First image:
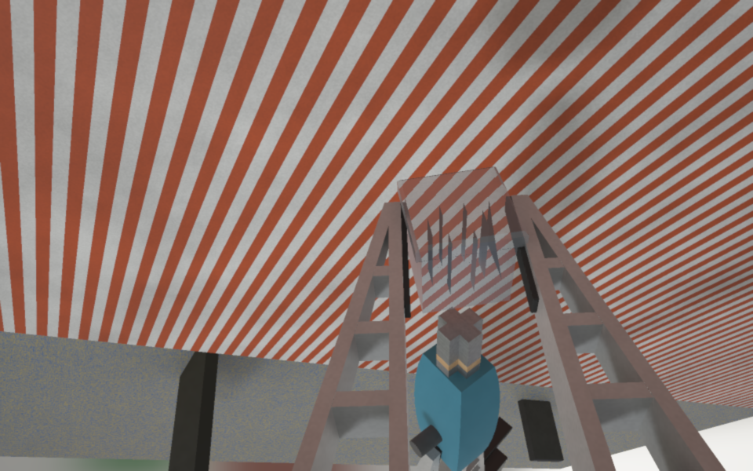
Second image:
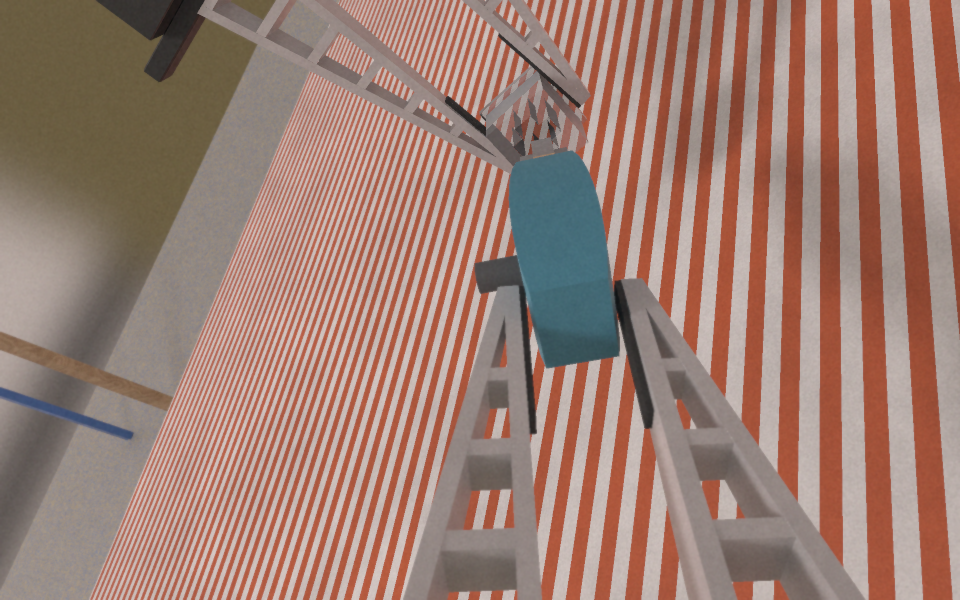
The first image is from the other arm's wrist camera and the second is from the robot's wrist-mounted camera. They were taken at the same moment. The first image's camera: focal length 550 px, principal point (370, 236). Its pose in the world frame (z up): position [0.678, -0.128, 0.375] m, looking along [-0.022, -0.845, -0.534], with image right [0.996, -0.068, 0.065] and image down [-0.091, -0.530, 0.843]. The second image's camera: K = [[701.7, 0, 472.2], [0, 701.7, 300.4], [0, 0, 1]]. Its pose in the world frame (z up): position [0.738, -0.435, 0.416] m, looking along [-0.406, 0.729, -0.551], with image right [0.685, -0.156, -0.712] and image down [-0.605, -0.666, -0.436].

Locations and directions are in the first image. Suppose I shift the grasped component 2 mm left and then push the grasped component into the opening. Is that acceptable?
Not yet. Roll the grasped component 29 degrees counterclockwise, as seen from its rear end. Then make that move, and slide it straight in.
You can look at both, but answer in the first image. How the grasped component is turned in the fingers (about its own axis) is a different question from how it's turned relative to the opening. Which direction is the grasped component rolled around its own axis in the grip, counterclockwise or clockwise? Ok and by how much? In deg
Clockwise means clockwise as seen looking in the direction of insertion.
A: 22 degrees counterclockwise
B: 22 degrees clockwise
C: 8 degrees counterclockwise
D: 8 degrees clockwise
C
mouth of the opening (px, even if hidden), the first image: (455, 274)
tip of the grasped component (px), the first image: (460, 324)
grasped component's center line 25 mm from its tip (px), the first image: (457, 371)
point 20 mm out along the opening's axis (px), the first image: (454, 321)
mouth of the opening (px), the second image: (537, 139)
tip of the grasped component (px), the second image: (544, 160)
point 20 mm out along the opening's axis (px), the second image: (541, 165)
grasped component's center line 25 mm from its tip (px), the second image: (552, 200)
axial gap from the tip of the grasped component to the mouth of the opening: 21 mm
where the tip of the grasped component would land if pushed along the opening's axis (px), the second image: (539, 134)
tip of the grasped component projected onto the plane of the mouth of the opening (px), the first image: (462, 275)
